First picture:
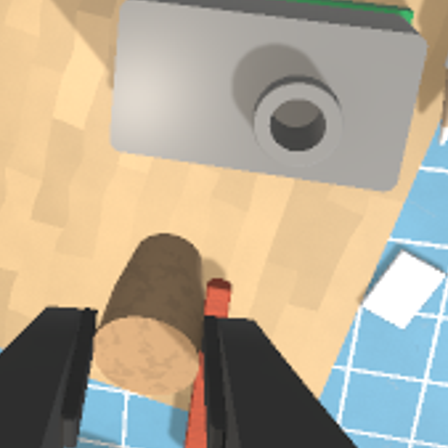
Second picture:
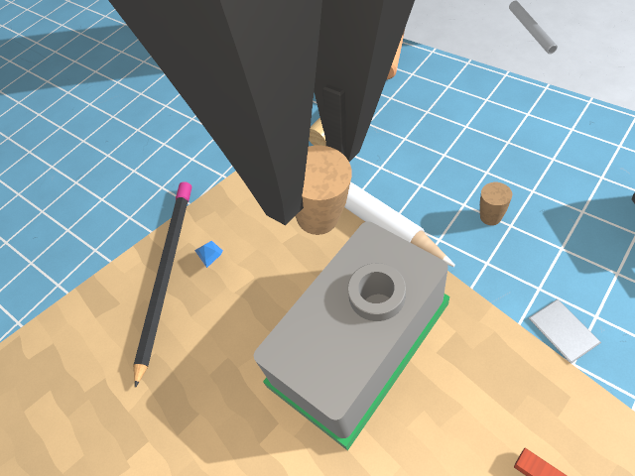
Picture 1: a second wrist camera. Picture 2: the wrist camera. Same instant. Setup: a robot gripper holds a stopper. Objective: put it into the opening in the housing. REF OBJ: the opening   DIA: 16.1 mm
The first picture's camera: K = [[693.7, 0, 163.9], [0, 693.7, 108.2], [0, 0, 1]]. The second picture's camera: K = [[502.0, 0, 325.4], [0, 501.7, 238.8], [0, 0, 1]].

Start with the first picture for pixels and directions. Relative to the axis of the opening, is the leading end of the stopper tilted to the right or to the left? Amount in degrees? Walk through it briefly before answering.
Leading end at (168, 260)
20 mm back along its center line: (147, 346)
If it were straight, that would be at (148, 326)
The difference has a component of 0.3 px to the left
At about 6.47 px/mm, that's 0.3 / 6.47 = 0.0 mm
Its rear end leans asin(0.0 / 20) = 0° that way
So: 0 degrees
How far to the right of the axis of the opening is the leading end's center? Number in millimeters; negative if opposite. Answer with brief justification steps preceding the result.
Leading end at (168, 260), opening at (297, 125)
Gap along the axis ≈ 84.1 mm
Pushed straight in, it lands at (210, 116)
Its miss has a component of 87.7 px to the left
Scale that way ≈ 3.46 px/mm
Offset = 87.7 / 3.46 = 25.3 mm
So: -25.3
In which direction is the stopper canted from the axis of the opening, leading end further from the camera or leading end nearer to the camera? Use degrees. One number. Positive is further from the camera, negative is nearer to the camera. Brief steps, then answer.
If it were straight, the stopper would be seen about 31° from end-on
It's seen about 42° from end-on
Its rear end leans 42 - 31 = 11° further from the camera, so its leading end points nearer to the camera
So: -11
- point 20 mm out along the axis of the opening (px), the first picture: (299, 150)
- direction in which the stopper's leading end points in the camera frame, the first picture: [0.16, -0.47, 0.87]
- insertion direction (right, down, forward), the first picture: [0.15, -0.30, 0.94]
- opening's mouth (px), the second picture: (376, 287)
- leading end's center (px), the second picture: (317, 216)
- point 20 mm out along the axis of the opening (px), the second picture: (374, 264)
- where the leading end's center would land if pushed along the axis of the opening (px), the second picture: (344, 331)
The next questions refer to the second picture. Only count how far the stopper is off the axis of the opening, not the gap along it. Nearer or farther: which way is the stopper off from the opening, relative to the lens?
Nearer
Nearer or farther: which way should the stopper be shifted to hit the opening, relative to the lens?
Farther
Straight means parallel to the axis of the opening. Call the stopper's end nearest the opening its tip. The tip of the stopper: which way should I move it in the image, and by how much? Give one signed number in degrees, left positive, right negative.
-8°
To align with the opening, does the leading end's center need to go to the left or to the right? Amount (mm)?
right, 16.7 mm
